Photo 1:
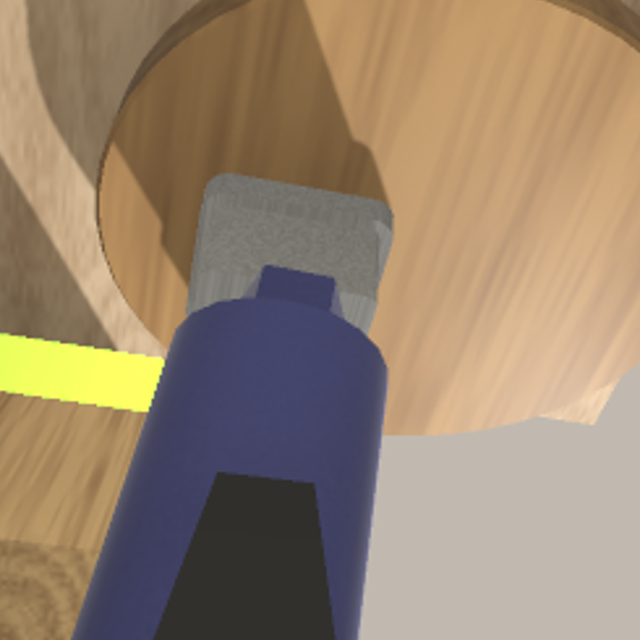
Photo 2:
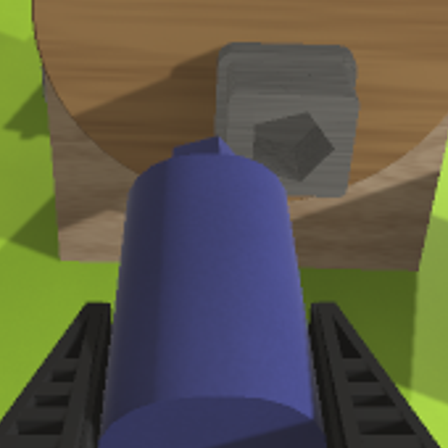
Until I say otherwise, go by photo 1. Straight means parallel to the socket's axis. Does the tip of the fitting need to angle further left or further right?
Further left
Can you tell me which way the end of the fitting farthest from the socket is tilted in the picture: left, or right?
Left
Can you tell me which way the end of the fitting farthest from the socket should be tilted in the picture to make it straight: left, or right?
Right
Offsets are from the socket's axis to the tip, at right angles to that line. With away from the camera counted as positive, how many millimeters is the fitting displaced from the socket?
-16.8 mm
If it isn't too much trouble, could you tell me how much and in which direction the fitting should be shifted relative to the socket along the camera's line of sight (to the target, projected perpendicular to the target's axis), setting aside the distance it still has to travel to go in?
16.8 mm away from the camera
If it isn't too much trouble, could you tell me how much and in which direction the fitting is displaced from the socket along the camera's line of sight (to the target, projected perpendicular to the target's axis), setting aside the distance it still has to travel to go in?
16.8 mm toward the camera
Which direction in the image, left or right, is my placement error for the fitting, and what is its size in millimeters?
Right, 1.6 mm
